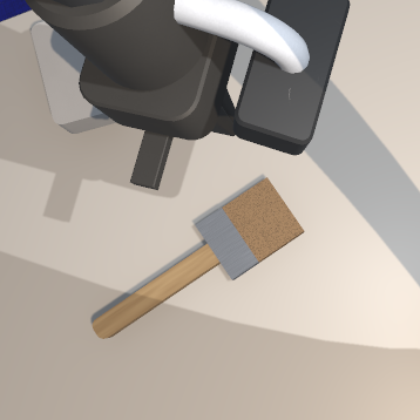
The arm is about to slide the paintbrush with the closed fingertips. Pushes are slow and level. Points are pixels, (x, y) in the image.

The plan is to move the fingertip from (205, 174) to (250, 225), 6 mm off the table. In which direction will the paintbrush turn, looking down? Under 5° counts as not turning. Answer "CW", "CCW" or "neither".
CW
